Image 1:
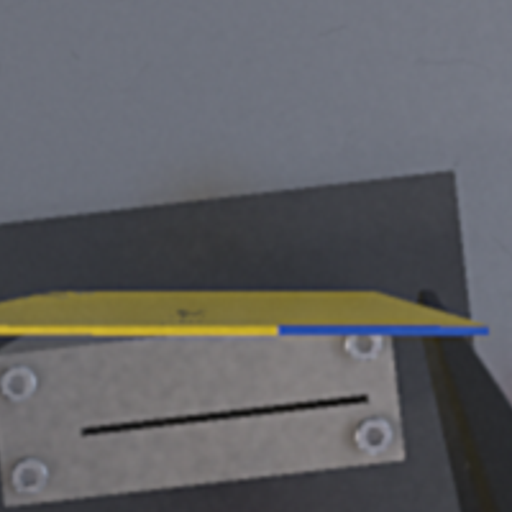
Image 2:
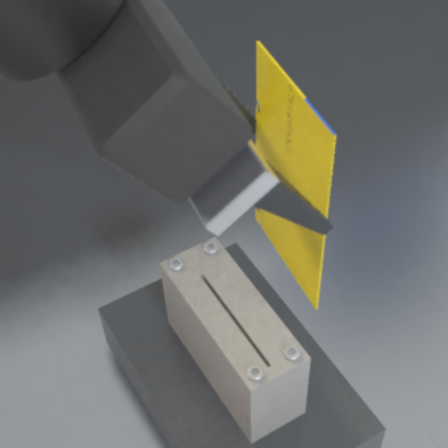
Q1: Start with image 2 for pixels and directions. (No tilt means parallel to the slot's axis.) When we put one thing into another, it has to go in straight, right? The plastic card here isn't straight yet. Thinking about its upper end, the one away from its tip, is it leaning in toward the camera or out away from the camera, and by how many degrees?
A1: Out away from the camera, 2 degrees.
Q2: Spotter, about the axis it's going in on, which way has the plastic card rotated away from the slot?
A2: Clockwise
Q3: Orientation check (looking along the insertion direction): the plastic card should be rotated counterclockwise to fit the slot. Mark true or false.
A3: True
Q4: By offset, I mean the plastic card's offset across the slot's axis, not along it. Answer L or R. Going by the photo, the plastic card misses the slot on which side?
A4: R
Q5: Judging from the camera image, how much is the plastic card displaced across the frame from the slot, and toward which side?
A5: 20.8 mm toward the right
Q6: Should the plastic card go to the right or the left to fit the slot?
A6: It should go to the left.
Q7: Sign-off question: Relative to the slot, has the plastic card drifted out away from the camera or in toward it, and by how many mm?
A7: Out away from the camera, 12.6 mm
